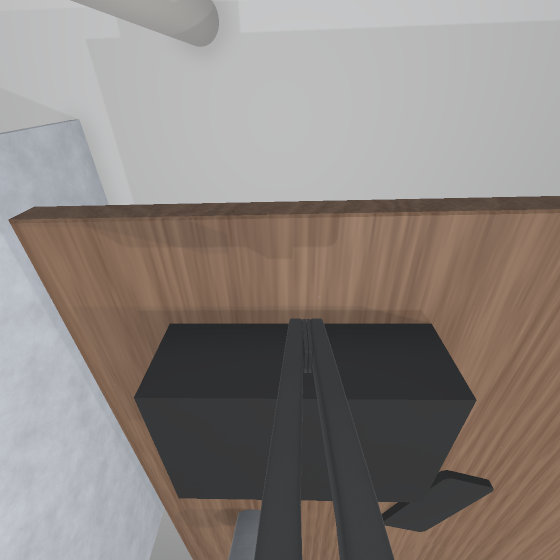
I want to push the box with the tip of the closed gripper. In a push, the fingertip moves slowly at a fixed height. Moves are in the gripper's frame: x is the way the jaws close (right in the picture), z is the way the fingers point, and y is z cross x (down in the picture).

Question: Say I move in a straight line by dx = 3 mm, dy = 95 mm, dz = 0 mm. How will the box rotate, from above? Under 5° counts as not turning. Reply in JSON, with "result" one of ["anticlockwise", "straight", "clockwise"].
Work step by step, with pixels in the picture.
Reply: The push goes from (305, 328) to (304, 426).
In the picture, it goes mostly down.
The center of mass is at (299, 415). Projected to the push's height, it's at (300, 450).
The push's line passes through the center of mass.
Pushing down, through the center of mass, slides it with almost no turn.
Answer: {"result": "straight"}

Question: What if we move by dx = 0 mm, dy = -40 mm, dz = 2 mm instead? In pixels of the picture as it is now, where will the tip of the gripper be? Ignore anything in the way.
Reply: (308, 264)

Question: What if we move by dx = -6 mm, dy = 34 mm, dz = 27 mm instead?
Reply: (293, 338)

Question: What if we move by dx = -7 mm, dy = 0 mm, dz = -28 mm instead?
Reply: (293, 367)

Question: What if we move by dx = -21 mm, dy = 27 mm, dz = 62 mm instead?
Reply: (273, 300)

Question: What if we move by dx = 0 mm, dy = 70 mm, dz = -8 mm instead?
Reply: (302, 416)

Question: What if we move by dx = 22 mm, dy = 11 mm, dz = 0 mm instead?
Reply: (343, 343)

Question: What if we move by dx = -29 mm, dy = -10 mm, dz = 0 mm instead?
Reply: (252, 315)

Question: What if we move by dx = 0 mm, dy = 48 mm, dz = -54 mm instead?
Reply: (307, 476)
